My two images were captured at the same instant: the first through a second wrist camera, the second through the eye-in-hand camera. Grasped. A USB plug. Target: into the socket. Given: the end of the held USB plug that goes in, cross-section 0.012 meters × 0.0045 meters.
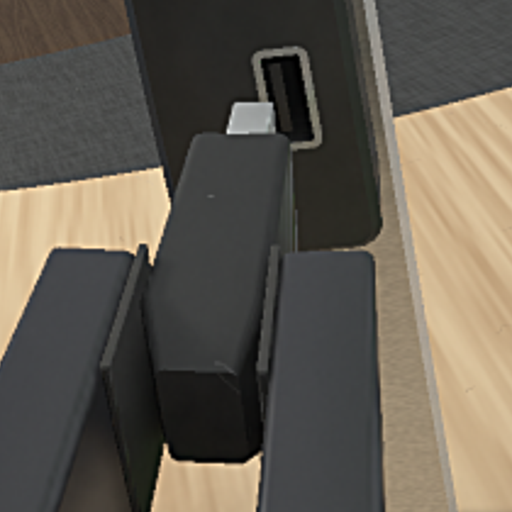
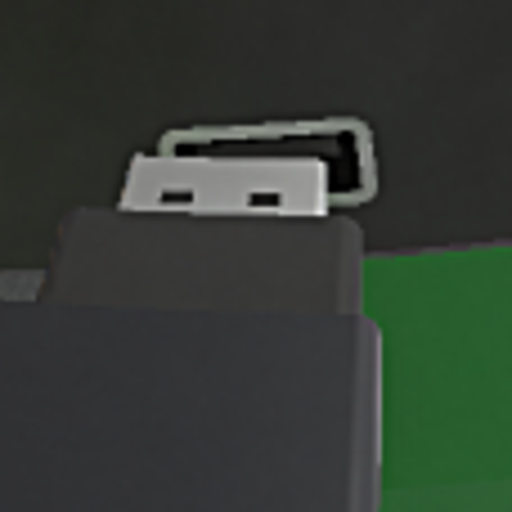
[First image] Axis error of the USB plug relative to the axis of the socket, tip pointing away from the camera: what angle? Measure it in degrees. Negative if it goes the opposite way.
-0.2

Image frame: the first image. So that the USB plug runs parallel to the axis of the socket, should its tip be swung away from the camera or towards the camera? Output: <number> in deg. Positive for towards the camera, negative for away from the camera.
-0.2

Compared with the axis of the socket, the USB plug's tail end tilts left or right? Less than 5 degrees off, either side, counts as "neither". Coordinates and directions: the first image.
neither

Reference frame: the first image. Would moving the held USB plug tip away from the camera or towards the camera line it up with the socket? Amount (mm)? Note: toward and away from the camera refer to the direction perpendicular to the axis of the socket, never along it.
towards, 2.4 mm

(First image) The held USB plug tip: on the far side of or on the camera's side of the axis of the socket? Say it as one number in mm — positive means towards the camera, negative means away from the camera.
-2.4

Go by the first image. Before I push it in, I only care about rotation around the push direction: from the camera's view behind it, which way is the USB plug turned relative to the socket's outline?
Clockwise

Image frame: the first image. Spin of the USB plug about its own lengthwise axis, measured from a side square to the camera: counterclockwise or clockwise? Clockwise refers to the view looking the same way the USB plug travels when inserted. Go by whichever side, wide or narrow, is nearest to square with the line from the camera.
counterclockwise

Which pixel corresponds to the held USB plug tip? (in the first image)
[257, 146]

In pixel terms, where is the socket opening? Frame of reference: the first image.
[287, 100]

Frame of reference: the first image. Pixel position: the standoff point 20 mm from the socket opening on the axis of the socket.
[278, 180]

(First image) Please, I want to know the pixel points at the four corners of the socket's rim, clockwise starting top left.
[259, 57], [299, 53], [315, 140], [276, 144]

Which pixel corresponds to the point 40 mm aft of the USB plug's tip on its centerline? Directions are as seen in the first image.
[214, 362]

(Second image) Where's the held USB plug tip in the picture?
[229, 187]

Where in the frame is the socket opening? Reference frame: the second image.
[267, 167]

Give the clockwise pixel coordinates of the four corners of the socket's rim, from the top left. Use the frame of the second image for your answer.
[172, 142], [355, 129], [363, 190], [182, 202]

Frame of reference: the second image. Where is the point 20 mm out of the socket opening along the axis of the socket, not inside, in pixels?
[248, 323]

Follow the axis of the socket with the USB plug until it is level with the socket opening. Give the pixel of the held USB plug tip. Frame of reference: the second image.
[239, 126]

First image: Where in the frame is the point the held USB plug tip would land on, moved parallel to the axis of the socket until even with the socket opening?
[262, 113]

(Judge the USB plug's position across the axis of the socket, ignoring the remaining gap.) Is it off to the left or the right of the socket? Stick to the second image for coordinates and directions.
left

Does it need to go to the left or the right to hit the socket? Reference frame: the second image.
right
